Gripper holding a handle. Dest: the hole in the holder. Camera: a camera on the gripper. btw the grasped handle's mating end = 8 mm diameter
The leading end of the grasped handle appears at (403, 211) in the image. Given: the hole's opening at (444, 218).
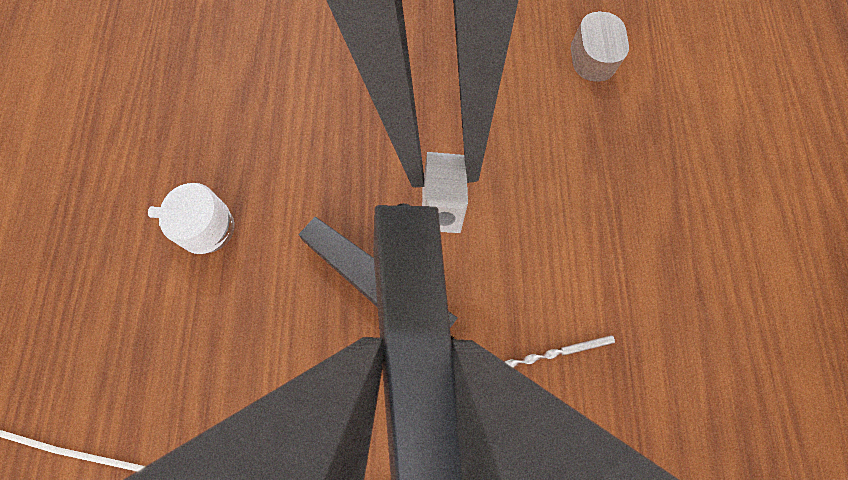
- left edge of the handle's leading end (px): (392, 211)
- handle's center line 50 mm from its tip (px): (412, 312)
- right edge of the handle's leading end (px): (413, 210)
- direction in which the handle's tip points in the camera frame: [-0.09, -0.65, 0.76]
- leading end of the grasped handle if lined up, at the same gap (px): (445, 239)
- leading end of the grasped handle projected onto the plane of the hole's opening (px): (404, 190)
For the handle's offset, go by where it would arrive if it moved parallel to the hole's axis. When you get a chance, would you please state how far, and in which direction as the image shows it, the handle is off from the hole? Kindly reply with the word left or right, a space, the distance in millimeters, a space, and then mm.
left 17 mm
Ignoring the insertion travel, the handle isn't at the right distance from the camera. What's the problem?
It's too close to the camera.
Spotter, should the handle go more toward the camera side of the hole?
No
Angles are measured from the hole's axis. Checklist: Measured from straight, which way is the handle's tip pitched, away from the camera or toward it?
The tip is pitched 10° away from the camera.
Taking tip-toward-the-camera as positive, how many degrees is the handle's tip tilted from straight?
-10 degrees
